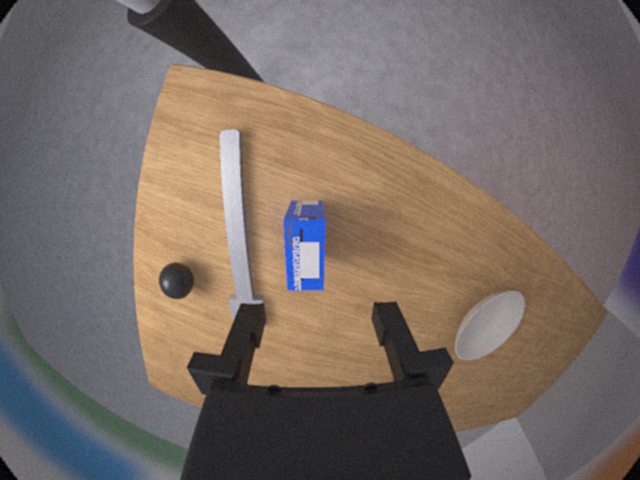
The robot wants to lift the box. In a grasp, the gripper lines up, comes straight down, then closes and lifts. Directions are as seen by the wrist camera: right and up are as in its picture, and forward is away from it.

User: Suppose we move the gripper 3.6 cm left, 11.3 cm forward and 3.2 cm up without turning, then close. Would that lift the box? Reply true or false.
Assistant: false
